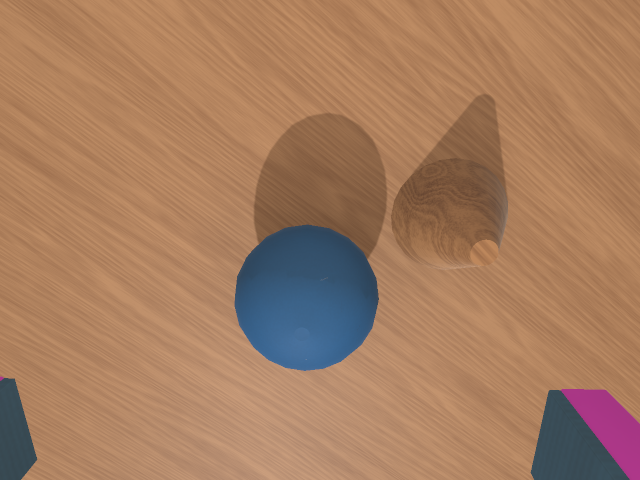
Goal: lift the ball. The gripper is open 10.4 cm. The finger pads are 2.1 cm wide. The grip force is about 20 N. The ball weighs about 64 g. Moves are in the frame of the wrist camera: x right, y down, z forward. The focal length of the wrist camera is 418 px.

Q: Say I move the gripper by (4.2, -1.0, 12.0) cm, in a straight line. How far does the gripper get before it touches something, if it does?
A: About 8.5 cm
